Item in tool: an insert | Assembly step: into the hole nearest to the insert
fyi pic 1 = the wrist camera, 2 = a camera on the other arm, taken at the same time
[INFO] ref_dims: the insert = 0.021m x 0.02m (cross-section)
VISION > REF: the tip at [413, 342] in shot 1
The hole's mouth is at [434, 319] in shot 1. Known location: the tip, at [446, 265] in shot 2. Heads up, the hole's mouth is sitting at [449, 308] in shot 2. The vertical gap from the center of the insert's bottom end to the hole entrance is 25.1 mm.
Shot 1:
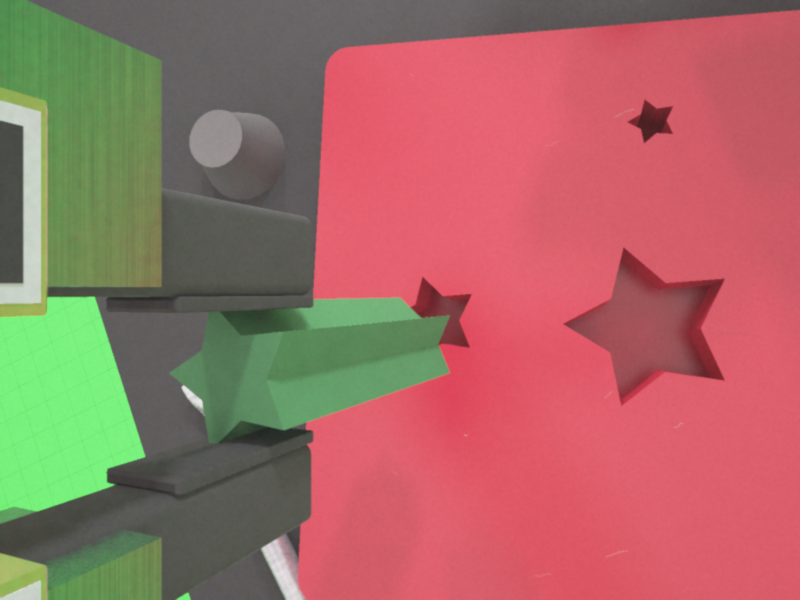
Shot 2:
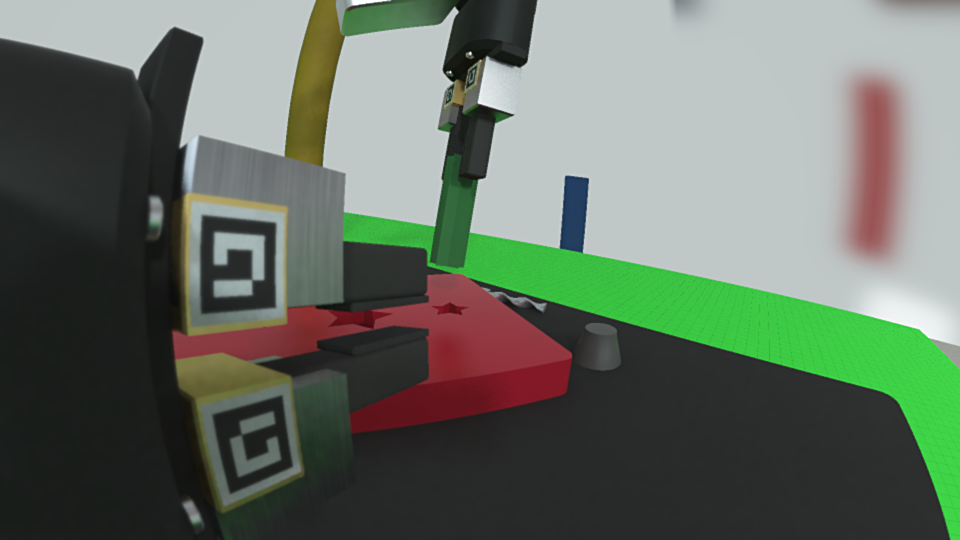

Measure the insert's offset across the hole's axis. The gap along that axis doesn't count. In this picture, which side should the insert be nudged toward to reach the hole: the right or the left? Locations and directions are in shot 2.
It should be nudged toward the right.
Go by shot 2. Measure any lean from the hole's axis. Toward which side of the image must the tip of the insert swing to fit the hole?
Right
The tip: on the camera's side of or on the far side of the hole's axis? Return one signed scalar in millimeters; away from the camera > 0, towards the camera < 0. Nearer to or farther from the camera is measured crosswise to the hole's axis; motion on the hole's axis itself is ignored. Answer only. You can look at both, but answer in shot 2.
+6.1
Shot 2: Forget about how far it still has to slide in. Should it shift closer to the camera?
Yes
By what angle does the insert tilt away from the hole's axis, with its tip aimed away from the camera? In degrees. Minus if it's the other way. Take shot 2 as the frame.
-8.1
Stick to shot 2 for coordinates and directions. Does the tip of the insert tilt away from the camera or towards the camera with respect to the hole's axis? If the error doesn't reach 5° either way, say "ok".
towards
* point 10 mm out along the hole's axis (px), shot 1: [426, 317]
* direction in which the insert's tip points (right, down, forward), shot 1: [0.41, 0.00, 0.91]
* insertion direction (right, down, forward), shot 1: [0.25, 0.09, 0.96]
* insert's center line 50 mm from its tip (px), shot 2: [460, 182]
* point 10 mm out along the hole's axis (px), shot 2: [450, 292]
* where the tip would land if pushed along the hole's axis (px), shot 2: [445, 305]
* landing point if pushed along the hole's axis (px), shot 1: [435, 344]
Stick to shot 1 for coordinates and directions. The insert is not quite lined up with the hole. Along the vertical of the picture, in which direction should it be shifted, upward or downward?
Upward
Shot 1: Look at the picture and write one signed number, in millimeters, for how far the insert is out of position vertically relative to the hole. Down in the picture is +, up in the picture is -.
+6.6 mm
